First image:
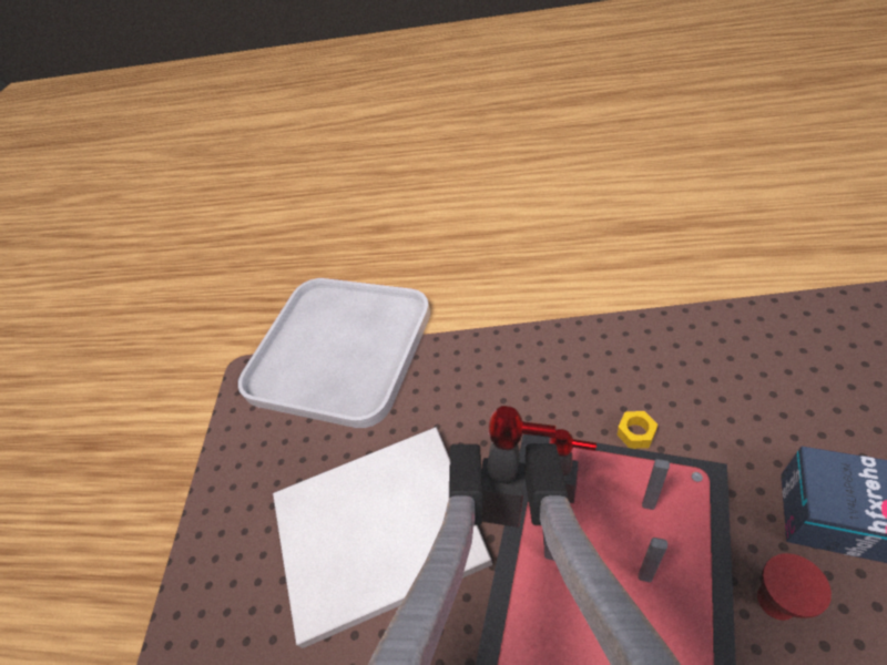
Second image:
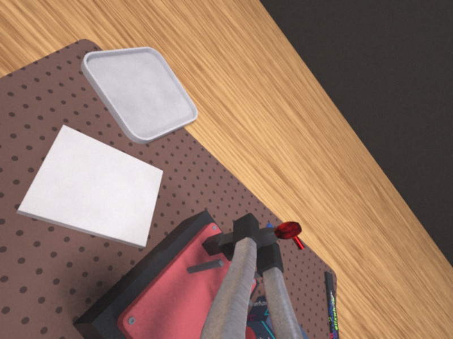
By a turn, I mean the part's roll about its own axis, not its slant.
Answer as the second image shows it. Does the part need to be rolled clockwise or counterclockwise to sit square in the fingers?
Counterclockwise
